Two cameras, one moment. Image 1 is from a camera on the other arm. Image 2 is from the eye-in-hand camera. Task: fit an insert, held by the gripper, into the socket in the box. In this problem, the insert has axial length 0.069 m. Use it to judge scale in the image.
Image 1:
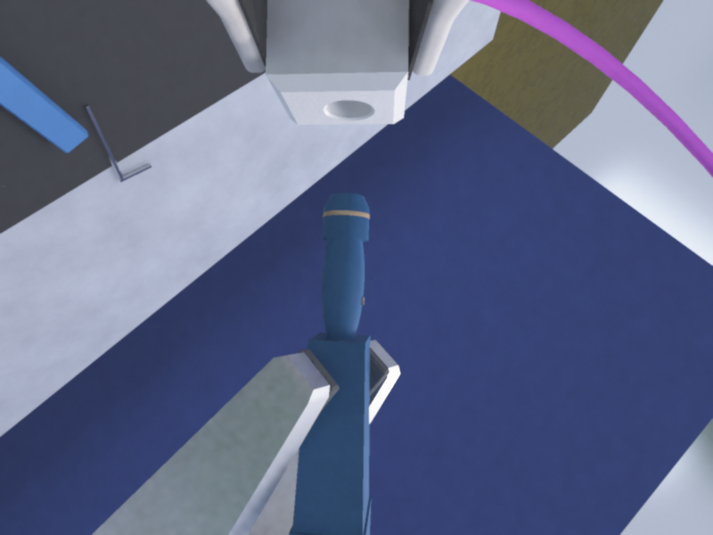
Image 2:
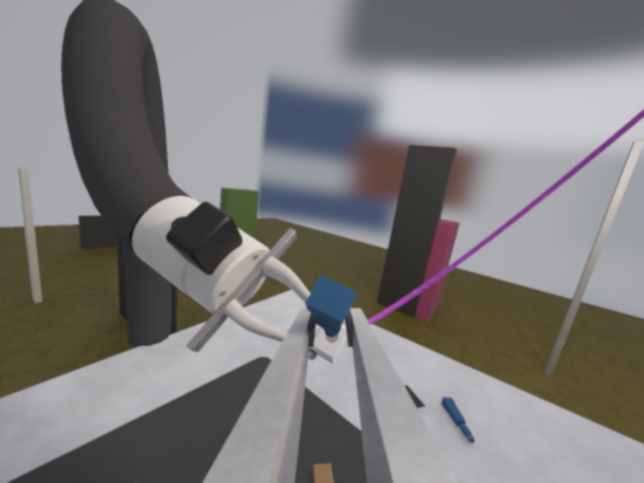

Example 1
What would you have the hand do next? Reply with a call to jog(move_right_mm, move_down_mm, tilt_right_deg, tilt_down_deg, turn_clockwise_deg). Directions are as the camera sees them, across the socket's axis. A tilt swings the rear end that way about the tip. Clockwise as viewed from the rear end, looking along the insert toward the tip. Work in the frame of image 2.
jog(0.1, 0.0, 0, -2, 0)
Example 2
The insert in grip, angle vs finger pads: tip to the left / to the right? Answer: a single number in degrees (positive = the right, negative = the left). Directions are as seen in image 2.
0.2
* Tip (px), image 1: (347, 196)
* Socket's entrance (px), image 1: (349, 111)
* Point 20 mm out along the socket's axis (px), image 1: (347, 216)
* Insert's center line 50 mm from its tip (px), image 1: (335, 467)
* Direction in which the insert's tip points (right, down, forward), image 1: [0.04, -1.00, 0.03]
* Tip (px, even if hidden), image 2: (331, 330)
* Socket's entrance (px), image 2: (331, 336)
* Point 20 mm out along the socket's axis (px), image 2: (331, 329)
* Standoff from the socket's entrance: 16 mm
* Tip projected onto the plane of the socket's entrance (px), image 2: (331, 336)
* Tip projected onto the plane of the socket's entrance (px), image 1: (348, 110)
